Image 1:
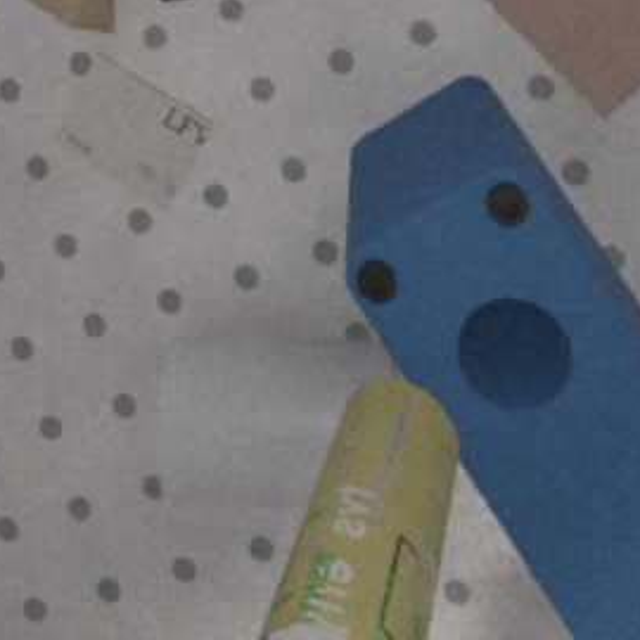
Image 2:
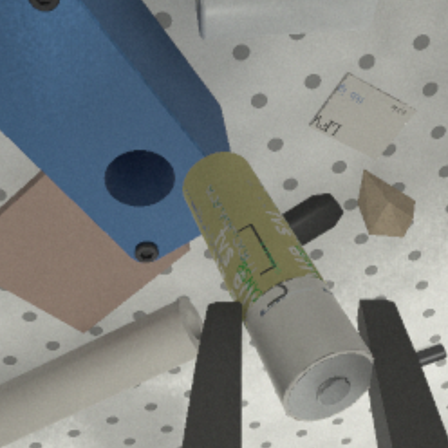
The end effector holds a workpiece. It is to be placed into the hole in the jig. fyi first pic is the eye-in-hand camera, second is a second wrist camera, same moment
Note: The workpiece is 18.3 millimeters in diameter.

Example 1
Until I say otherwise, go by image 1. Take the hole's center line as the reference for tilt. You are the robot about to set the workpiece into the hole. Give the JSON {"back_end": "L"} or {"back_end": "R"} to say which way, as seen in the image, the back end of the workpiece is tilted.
{"back_end": "L"}

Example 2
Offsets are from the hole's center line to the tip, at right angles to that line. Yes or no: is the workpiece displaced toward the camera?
No

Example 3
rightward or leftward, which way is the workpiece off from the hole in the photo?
leftward
